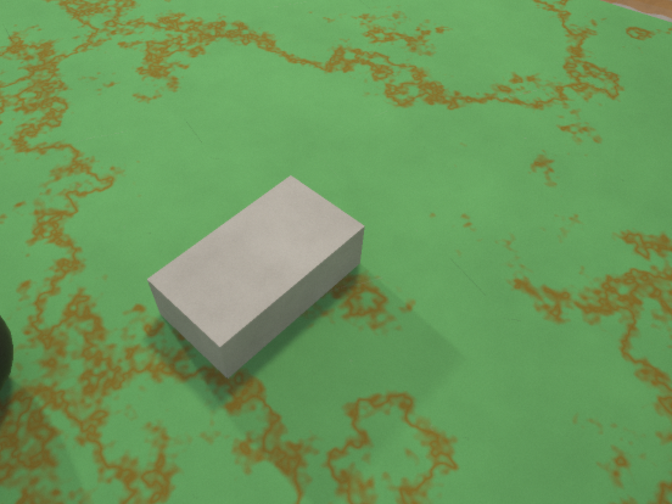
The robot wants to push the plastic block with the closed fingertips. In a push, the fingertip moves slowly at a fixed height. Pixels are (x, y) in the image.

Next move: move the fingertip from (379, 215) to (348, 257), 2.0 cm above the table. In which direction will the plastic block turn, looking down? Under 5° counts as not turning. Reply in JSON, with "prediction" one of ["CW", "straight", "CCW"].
{"prediction": "CW"}
